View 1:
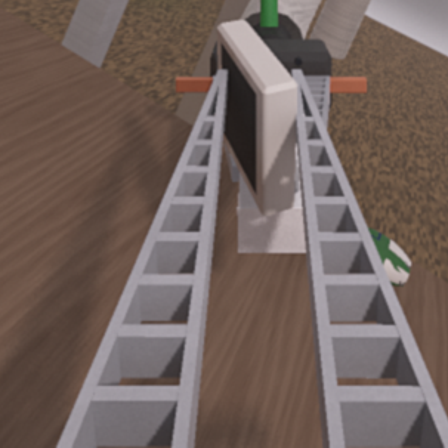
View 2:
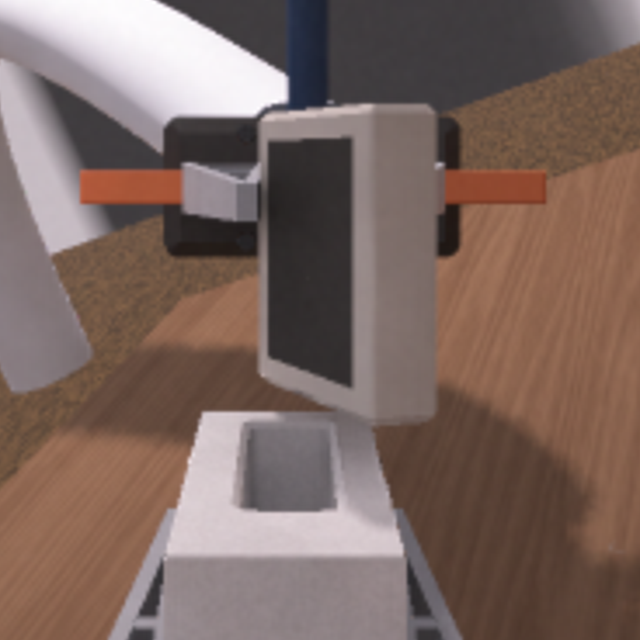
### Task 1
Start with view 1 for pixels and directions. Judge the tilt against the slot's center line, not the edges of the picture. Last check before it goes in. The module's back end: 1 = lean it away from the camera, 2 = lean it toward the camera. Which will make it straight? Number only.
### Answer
1

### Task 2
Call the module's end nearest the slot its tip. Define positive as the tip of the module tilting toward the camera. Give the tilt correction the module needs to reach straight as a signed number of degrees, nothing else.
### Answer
3

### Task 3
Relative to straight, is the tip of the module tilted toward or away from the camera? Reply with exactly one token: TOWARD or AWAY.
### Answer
AWAY

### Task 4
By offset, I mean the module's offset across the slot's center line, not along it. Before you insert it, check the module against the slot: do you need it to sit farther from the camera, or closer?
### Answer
Farther

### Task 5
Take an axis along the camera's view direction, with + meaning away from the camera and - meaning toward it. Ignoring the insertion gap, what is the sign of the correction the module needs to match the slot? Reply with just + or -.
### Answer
+

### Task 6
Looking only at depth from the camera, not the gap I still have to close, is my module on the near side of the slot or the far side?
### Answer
It's on the near side.

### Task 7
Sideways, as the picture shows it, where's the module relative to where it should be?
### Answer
Too far left

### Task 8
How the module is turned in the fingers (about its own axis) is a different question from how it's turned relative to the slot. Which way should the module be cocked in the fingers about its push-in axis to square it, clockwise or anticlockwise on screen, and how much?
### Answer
clockwise, 22°

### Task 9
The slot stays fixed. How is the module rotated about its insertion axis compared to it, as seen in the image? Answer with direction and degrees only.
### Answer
counterclockwise 22 degrees

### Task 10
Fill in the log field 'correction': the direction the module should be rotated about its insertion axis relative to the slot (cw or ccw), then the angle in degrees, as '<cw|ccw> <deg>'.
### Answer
cw 22
